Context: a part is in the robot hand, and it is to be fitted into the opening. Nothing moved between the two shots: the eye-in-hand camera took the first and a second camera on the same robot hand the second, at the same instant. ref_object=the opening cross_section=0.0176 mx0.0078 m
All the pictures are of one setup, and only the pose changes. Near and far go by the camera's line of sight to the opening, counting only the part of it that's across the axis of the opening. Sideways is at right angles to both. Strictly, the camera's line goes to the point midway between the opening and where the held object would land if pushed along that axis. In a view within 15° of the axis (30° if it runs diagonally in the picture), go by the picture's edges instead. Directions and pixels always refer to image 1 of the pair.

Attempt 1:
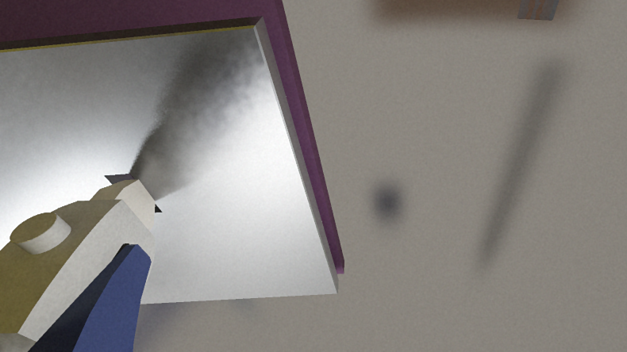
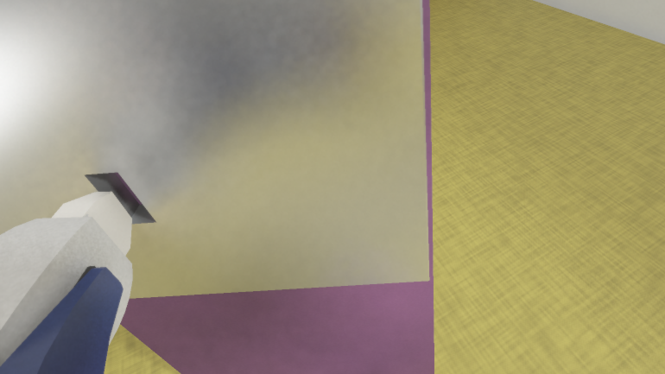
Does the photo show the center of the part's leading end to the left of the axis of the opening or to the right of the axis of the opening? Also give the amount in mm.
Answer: right, 0.7 mm
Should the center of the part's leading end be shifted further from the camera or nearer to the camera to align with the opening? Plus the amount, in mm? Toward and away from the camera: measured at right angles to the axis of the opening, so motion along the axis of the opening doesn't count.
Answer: further, 3.2 mm
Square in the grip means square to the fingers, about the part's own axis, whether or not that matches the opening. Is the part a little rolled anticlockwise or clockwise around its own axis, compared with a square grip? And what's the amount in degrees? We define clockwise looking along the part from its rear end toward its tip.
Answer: 0.0°
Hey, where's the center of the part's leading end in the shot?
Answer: [140, 191]
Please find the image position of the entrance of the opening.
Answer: [134, 195]

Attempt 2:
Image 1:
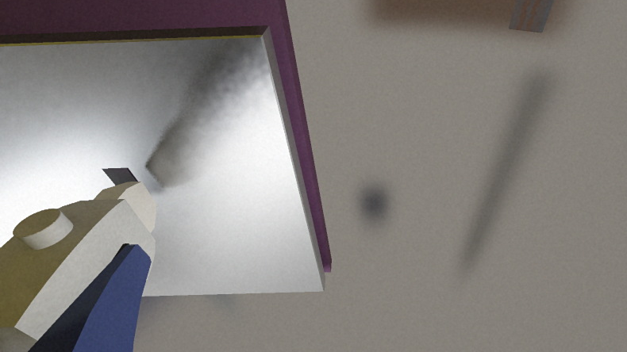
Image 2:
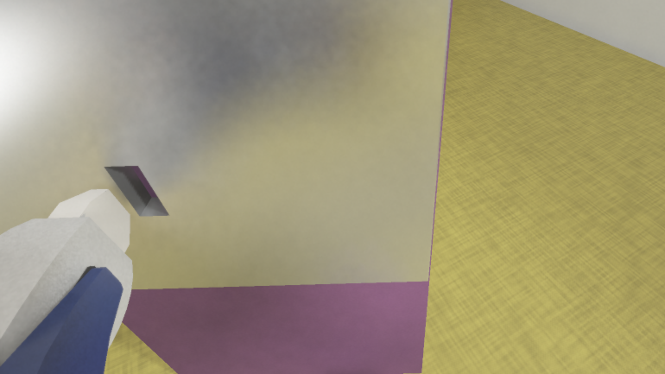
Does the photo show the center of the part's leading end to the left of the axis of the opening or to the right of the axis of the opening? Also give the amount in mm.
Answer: right, 3.5 mm
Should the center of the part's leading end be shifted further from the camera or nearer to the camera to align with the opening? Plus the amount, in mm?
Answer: further, 4.3 mm
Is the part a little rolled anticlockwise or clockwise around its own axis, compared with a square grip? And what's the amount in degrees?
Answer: 0.0°
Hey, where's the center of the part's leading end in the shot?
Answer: [143, 193]
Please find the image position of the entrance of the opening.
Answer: [130, 188]

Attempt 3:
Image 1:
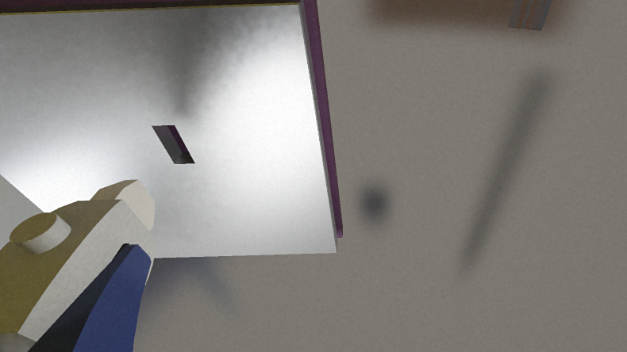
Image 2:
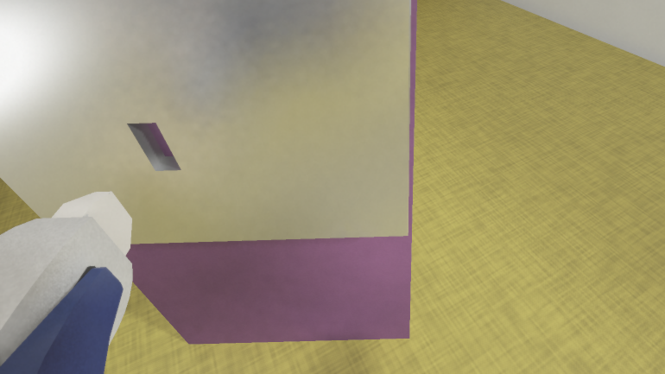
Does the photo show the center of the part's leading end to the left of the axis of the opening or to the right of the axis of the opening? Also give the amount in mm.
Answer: 0.0 mm
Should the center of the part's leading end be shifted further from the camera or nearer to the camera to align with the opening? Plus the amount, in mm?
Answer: 0.0 mm
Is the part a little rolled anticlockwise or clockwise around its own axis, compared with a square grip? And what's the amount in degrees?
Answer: 0.0°
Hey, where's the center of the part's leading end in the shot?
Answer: [140, 191]
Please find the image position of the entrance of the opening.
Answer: [174, 145]

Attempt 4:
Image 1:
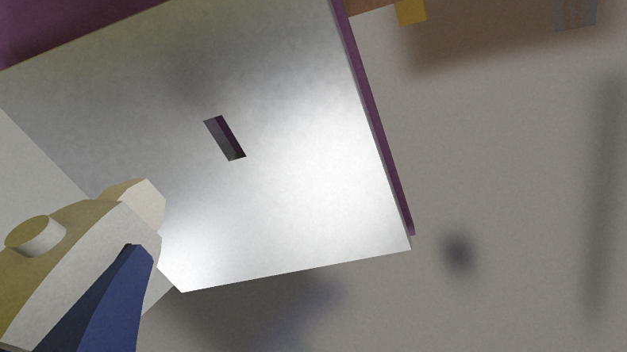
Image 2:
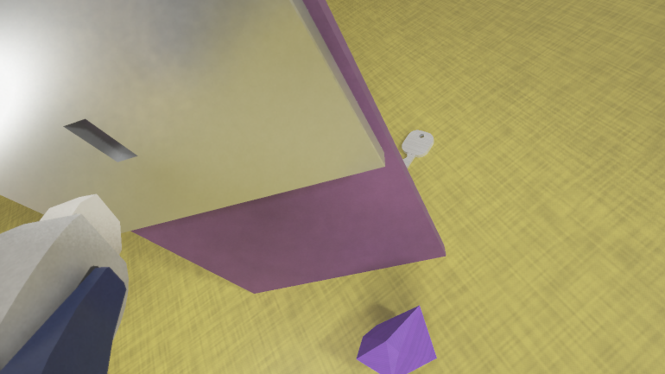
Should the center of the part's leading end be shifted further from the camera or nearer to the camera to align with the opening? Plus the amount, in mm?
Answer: nearer, 11.2 mm
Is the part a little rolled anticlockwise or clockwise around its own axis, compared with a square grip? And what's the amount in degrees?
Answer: anticlockwise, 4.5°
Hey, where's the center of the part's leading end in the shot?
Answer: [151, 189]
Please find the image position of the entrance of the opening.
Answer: [225, 139]

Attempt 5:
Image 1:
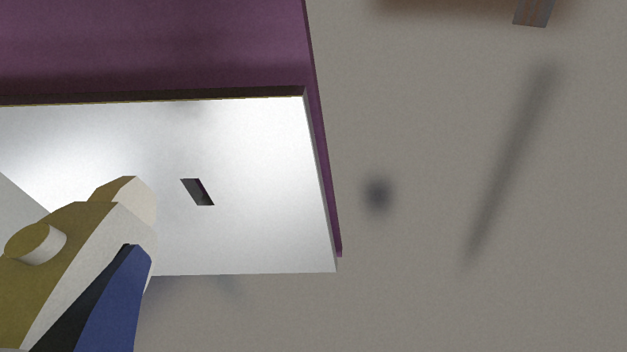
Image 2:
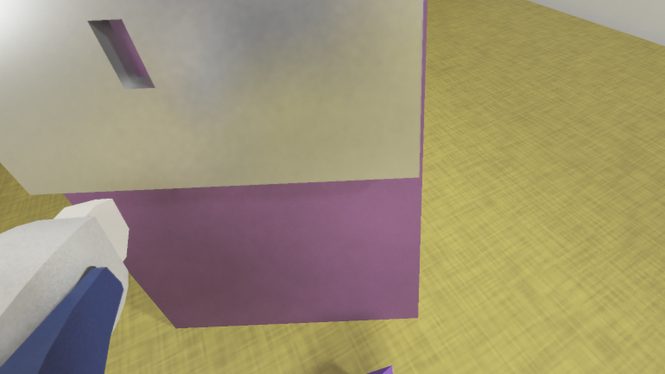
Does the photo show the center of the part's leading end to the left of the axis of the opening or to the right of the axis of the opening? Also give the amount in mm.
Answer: left, 16.4 mm
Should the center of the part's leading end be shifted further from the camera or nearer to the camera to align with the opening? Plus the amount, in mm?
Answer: further, 26.2 mm
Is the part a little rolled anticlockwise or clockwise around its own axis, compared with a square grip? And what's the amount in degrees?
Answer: anticlockwise, 0.3°
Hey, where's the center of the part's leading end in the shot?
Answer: [140, 185]
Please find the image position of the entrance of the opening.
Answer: [198, 192]
